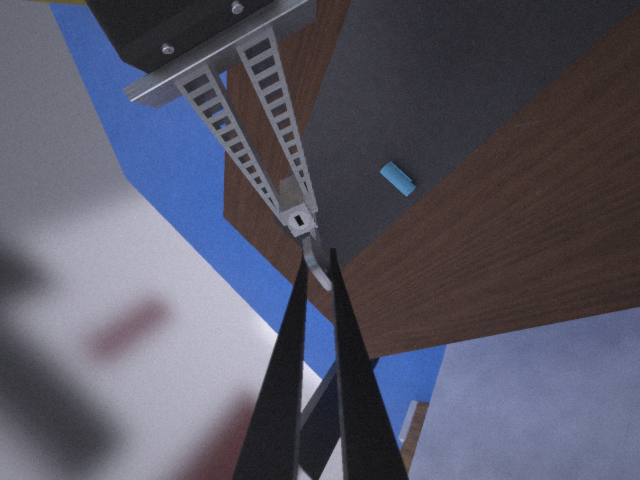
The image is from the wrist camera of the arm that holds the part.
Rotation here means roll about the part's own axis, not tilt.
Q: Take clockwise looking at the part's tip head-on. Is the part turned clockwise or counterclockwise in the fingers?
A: clockwise
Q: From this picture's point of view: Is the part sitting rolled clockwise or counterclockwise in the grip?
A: counterclockwise
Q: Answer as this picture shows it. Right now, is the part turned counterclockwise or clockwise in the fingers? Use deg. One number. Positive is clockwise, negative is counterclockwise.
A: -30
